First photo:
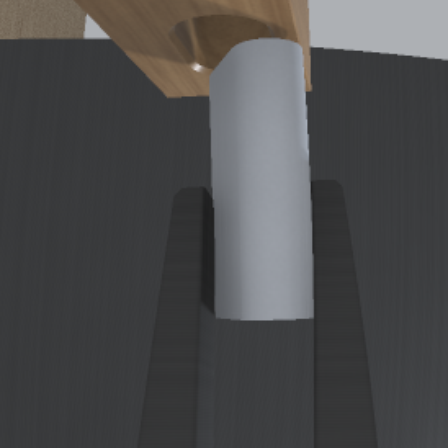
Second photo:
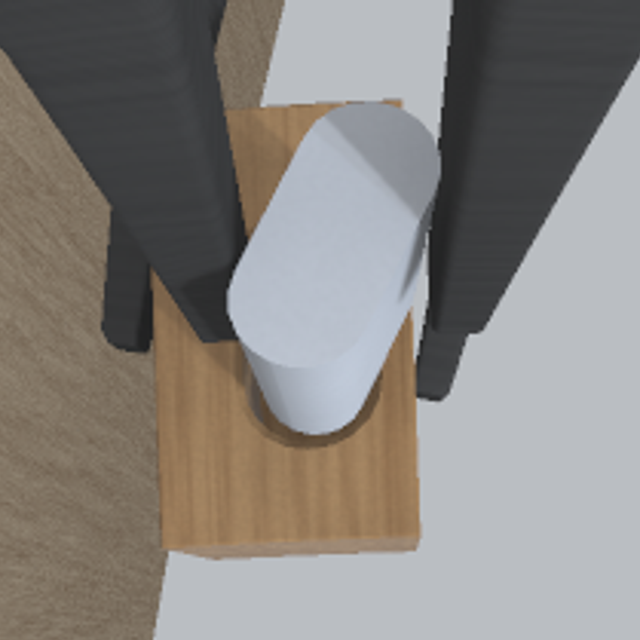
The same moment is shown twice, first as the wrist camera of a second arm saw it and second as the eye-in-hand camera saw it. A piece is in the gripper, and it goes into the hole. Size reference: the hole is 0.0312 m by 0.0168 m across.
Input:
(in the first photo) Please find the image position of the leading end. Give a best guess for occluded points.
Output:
(253, 64)
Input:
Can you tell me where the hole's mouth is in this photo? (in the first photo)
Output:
(228, 49)
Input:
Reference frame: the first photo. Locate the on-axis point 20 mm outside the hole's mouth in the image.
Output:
(228, 153)
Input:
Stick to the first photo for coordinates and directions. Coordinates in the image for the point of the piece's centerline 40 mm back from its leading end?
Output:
(261, 277)
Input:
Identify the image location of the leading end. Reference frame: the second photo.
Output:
(339, 334)
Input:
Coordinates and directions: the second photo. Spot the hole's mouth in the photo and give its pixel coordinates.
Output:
(306, 324)
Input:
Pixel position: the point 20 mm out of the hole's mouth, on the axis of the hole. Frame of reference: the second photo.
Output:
(293, 287)
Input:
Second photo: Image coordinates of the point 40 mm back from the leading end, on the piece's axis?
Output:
(336, 251)
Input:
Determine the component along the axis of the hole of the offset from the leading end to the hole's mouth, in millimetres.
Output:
2.5 mm
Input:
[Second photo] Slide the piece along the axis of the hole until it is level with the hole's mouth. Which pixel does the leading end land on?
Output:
(340, 338)
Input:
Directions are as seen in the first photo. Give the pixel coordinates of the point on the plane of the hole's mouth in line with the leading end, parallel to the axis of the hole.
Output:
(253, 52)
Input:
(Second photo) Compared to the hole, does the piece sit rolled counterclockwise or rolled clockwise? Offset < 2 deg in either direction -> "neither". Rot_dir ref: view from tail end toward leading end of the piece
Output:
clockwise
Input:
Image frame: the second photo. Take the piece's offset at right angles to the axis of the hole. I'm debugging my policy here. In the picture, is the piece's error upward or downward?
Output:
Downward
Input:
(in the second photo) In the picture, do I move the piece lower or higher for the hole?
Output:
Move it higher in the picture.
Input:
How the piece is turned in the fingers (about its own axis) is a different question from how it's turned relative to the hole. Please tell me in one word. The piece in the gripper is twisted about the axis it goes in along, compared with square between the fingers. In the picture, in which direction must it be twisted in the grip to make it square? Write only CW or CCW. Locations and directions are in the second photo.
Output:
CCW
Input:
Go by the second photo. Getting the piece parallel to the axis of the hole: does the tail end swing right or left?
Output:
left
